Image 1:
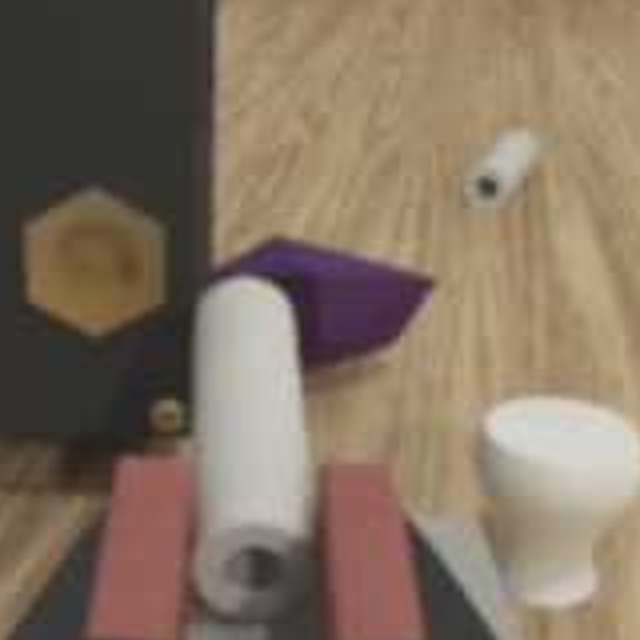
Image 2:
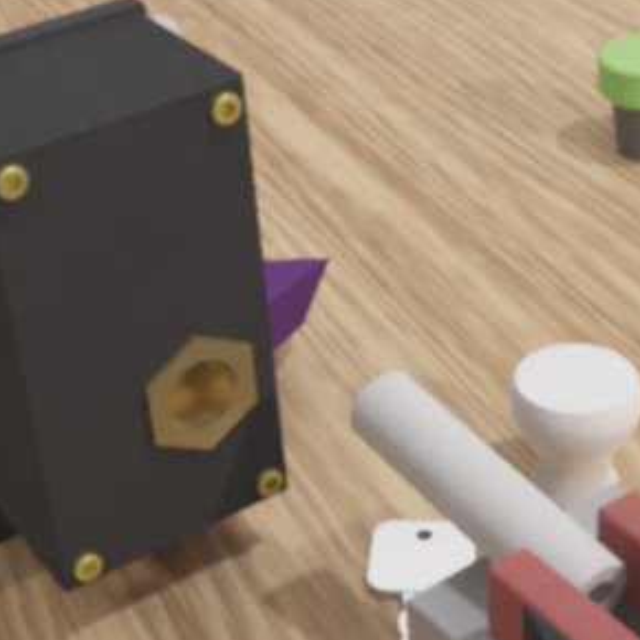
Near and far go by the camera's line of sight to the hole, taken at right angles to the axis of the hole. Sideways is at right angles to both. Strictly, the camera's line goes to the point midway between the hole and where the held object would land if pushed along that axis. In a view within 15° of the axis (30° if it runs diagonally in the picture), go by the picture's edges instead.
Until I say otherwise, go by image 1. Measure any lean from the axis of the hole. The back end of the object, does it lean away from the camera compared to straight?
Yes

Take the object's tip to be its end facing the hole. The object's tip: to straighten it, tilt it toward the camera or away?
Away, by 7°.

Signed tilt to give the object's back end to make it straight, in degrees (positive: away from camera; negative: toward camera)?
-7°

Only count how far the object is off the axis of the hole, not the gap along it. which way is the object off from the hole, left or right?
right

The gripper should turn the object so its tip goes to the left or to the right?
So the tip goes to the right.

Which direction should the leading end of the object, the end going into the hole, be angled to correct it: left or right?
right
